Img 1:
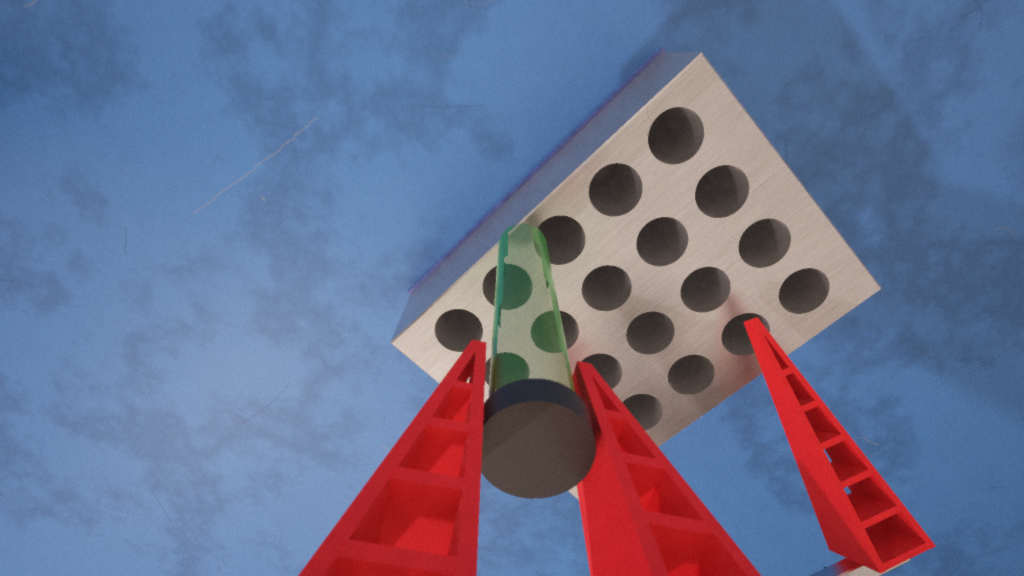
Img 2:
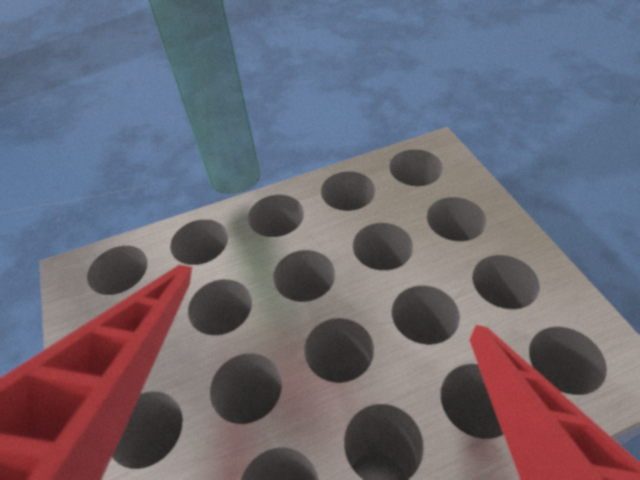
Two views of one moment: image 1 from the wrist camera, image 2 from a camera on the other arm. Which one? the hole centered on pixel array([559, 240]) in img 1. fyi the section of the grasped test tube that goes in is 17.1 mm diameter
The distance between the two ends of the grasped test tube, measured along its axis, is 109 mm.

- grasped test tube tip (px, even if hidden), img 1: (522, 246)
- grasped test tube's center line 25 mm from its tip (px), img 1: (524, 271)
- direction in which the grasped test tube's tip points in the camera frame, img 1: [0.00, -0.39, 0.92]
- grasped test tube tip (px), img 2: (235, 177)
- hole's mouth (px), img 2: (275, 215)
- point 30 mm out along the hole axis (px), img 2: (262, 148)
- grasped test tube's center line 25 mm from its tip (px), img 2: (218, 117)
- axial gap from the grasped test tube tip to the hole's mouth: 12 mm
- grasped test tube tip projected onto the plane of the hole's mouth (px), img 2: (242, 201)
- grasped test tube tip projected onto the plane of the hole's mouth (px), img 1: (521, 235)

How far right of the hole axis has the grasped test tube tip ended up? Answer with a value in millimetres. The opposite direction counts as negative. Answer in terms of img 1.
-14

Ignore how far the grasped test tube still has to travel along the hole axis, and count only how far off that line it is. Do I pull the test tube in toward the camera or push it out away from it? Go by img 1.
Push it out away from the camera, 4 mm.

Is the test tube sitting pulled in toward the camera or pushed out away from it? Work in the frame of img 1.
Pulled in toward the camera, 4 mm.

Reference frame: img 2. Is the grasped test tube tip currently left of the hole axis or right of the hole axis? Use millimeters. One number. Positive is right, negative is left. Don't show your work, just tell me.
-10
